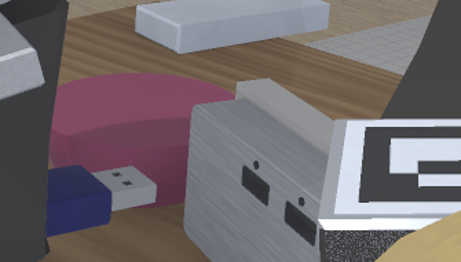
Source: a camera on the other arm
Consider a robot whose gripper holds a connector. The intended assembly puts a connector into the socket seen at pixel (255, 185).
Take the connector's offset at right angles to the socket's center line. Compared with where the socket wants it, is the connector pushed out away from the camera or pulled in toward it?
Pushed out

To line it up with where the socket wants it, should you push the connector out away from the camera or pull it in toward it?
Pull in

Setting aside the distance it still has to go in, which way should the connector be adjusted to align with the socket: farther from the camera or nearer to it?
Nearer

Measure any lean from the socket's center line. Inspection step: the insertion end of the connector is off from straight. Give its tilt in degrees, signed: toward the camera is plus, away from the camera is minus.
-5°

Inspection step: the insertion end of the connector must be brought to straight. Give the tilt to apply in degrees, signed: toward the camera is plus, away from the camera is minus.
5°

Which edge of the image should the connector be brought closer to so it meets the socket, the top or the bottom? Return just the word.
bottom
